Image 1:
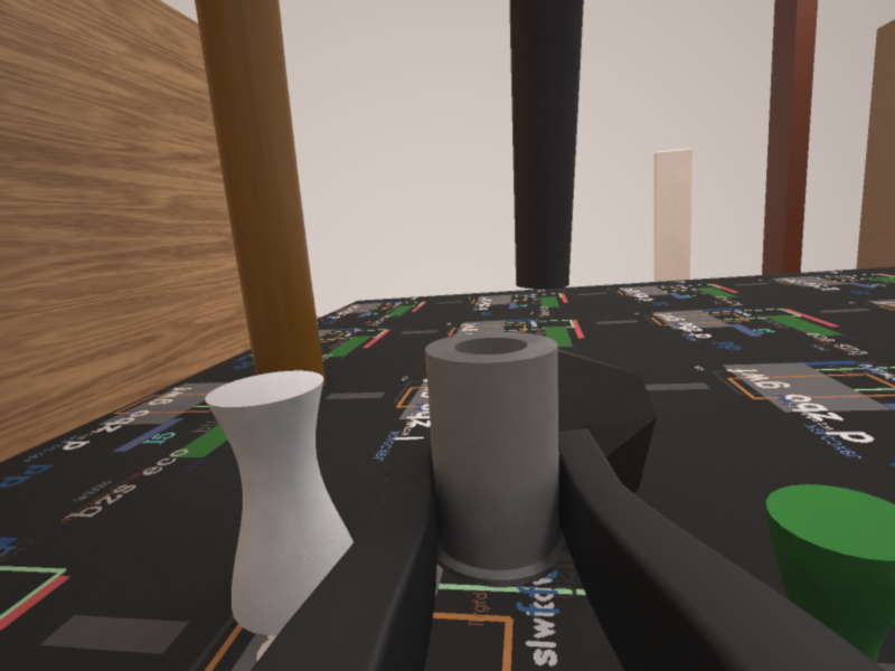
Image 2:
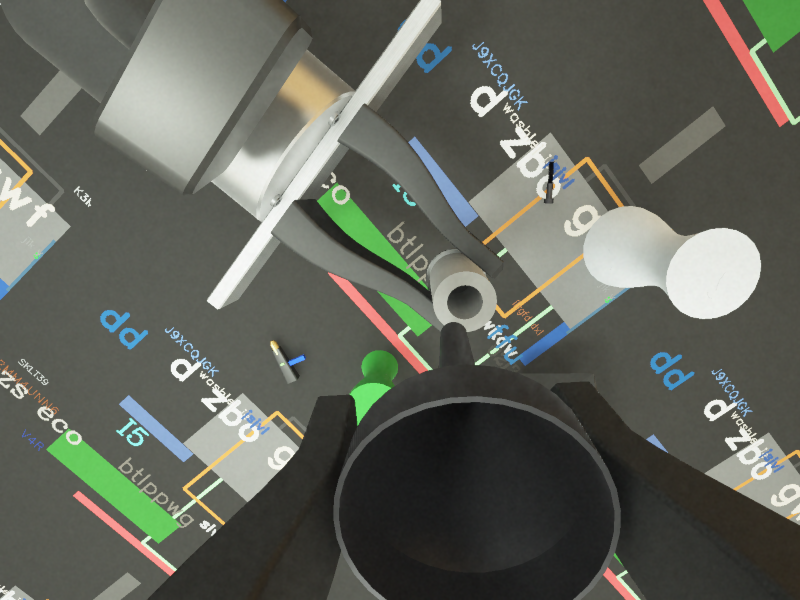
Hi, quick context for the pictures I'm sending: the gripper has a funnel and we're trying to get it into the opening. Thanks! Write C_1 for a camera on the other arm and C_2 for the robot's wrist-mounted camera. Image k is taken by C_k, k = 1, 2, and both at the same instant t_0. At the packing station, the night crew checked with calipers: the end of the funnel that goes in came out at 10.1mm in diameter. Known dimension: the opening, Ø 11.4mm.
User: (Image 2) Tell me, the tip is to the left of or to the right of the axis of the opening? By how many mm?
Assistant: left, 6.3 mm
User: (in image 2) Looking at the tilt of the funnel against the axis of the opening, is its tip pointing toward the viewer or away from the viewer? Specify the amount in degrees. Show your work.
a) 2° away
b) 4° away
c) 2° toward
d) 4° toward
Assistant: If it were straight, the funnel would be seen about 22° from end-on
It's seen about 20° from end-on
Its back end leans 22 - 20 = 2° toward the viewer, so its tip points away from the viewer
Answer: a
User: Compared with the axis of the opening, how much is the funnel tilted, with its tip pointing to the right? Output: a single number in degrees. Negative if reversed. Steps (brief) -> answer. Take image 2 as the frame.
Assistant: Tip at (453, 334)
50 mm back along its center line: (462, 419)
If it were straight, that would be at (475, 424)
The difference has a component of 11.2 px to the left
At about 5.04 px/mm, that's 11.2 / 5.04 = 2.2 mm
Its back end leans asin(2.2 / 50) = 3° that way, so its tip points to the right
Answer: 3
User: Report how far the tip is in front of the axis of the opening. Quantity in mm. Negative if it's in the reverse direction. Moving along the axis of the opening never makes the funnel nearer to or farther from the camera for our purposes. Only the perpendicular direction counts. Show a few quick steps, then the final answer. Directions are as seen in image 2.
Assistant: Image 2: tip at (453, 334), opening at (464, 302)
Image 1: tip at (542, 284), opening at (490, 345)
Let g be the gap along the axis, d the offset away from image 2's camera, and s the offset to the right in image 2
s ≈ -6.3 mm
In image 2 it looks 8.0 mm out along the axis: 0.31 g + 0.95 d + 0.07 s = 8.0
In image 1 it looks 9.1 mm out along the axis: 0.97 g + 0.2 d + 0.11 s = 9.1
Solving: g = 8.9 mm, d = 6.0 mm
Answer: -6.0
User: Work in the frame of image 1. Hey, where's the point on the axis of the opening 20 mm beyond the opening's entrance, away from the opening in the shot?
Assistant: (485, 213)
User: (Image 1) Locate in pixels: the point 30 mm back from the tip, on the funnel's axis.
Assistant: (545, 71)
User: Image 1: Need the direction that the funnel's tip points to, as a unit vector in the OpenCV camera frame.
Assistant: [0.04, 0.97, 0.26]
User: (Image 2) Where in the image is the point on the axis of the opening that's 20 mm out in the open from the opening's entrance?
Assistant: (472, 323)
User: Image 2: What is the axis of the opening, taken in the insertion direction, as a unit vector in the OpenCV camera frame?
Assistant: [0.03, -0.28, 0.96]
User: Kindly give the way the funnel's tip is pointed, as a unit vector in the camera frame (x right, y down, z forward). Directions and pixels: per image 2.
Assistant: [0.08, -0.26, 0.96]
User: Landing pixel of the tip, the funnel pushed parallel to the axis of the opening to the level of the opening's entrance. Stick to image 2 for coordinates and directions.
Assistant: (451, 324)
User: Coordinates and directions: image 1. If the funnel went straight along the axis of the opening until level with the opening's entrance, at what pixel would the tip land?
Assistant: (543, 340)
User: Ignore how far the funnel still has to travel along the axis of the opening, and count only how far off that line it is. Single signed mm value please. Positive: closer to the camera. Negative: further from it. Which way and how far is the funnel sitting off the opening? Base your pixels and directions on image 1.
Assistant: -2.9
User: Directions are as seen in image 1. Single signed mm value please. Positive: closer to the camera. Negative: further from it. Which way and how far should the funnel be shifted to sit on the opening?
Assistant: 2.9
